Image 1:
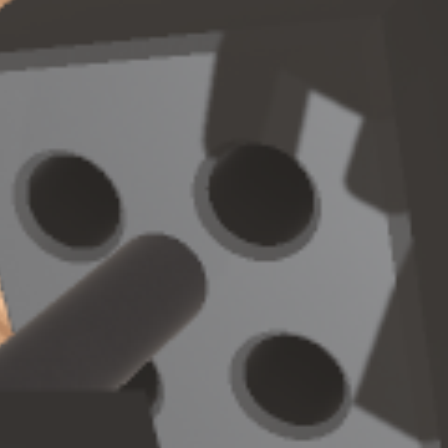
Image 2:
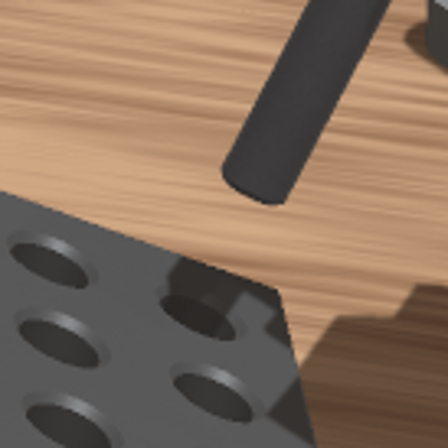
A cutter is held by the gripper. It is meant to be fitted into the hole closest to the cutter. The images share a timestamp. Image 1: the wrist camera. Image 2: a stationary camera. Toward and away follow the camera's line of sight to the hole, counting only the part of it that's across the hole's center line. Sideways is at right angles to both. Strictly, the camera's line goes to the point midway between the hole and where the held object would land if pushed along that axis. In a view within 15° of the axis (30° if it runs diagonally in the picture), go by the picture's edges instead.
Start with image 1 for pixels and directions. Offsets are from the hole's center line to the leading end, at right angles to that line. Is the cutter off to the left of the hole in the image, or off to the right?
It's off to the left.
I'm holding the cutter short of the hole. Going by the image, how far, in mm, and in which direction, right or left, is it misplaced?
1.5 mm, left
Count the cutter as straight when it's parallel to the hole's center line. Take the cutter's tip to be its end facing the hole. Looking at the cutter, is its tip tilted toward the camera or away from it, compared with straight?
away
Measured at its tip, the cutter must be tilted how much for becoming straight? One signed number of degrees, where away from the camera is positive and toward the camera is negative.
-9°
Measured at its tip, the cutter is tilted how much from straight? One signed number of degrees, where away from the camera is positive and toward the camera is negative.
+9°
